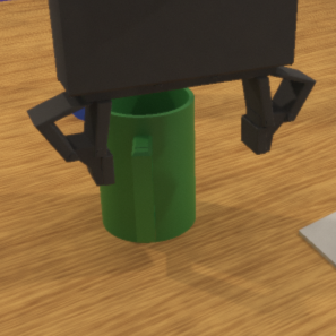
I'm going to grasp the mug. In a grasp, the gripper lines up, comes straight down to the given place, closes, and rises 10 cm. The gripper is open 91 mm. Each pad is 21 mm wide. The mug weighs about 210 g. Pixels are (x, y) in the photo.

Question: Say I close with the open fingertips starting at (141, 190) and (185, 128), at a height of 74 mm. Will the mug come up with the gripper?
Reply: No
